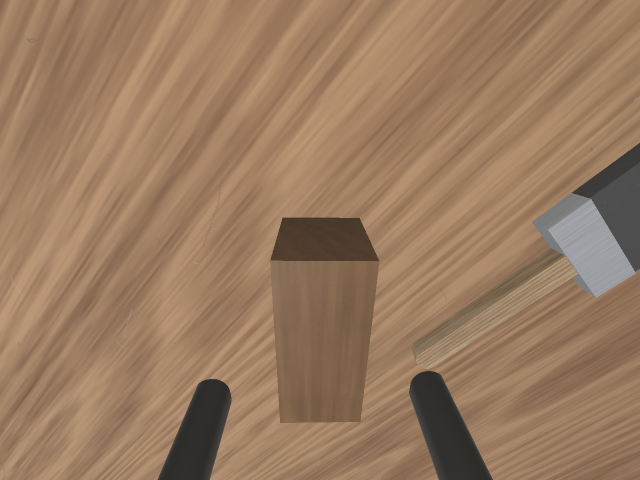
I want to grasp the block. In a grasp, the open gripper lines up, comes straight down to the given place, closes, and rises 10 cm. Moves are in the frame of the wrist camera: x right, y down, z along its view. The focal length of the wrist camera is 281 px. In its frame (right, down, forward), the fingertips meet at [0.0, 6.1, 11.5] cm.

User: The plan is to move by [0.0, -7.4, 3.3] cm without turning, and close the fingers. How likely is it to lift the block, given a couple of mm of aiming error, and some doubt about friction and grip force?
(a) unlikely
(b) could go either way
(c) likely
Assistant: a
